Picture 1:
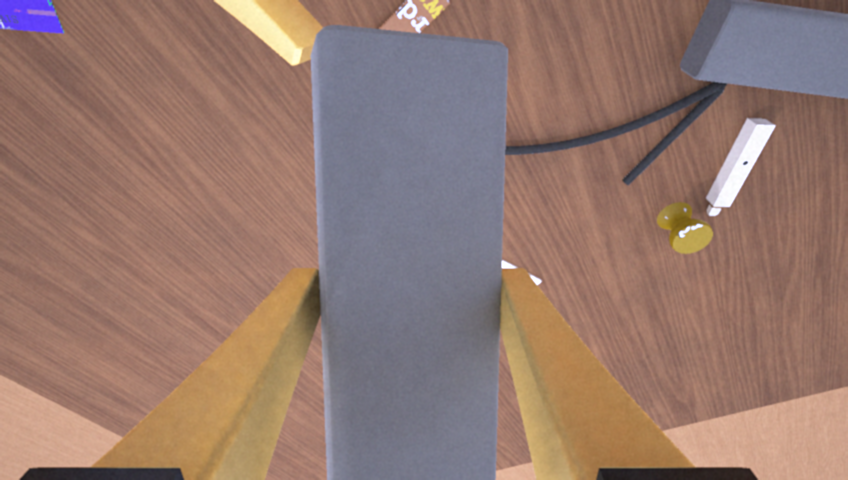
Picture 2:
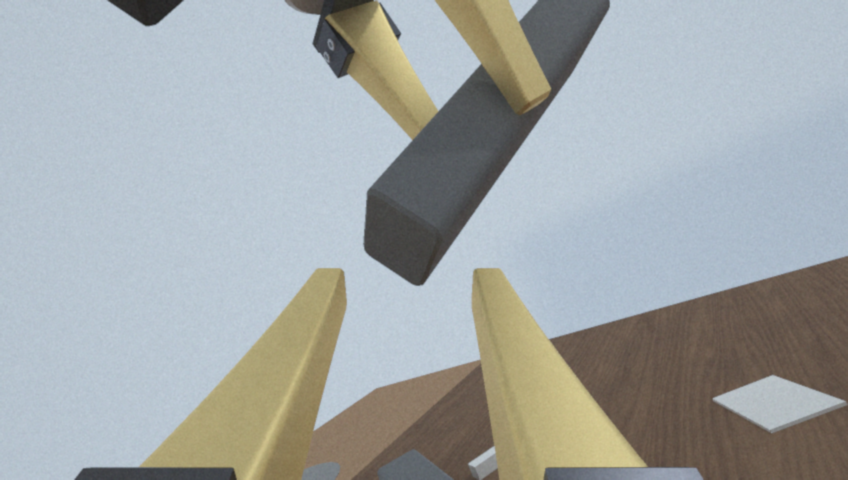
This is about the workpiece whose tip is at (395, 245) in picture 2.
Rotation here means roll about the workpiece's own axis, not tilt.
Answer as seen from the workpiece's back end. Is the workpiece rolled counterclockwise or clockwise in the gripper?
clockwise

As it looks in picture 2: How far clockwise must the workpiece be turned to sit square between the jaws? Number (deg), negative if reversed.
18.1

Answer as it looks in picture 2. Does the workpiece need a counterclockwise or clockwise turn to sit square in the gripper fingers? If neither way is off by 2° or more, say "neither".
clockwise

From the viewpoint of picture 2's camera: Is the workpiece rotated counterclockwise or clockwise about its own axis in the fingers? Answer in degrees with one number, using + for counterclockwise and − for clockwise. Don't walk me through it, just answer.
18.1

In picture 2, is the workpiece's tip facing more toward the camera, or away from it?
toward
